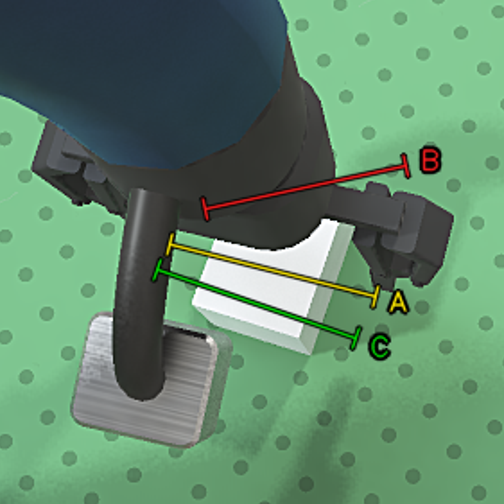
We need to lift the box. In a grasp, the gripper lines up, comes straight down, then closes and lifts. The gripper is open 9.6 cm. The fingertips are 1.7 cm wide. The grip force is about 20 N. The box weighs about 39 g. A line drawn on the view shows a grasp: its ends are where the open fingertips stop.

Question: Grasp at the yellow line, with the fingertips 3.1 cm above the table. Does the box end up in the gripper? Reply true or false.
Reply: true
